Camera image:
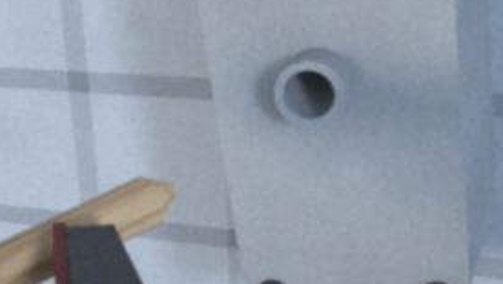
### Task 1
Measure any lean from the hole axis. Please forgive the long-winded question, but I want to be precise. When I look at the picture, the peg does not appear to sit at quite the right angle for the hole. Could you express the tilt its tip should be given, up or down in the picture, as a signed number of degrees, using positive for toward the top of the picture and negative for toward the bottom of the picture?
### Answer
-8.0°
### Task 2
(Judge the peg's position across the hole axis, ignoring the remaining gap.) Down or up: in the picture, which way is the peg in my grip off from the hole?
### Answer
up
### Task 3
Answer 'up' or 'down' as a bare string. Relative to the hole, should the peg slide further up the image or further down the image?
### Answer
down
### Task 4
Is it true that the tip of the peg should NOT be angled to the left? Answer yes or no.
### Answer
no
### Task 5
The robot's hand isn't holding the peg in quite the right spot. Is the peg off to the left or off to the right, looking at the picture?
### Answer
It's off to the left.
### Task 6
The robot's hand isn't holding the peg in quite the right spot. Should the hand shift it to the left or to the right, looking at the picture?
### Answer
It should shift it to the right.
